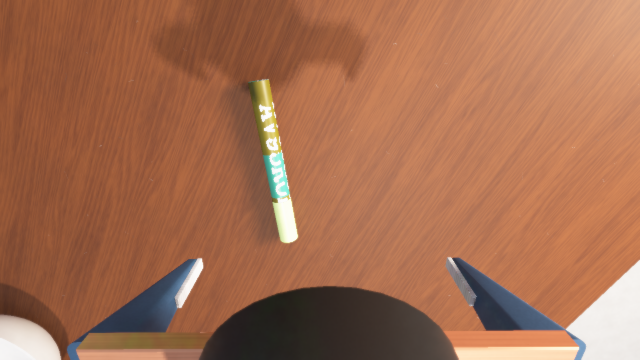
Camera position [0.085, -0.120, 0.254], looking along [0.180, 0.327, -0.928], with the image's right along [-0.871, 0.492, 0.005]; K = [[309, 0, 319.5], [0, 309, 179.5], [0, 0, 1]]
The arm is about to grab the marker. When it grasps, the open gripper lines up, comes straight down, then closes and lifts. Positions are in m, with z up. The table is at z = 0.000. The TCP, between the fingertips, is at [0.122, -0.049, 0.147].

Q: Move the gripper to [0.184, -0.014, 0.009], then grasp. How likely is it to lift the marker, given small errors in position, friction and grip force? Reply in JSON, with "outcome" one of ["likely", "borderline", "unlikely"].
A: {"outcome": "borderline"}

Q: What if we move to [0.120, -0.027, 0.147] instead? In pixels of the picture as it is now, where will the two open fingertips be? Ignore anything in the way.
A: [235, 296] and [466, 295]

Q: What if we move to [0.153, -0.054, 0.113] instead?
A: [171, 239] and [363, 238]
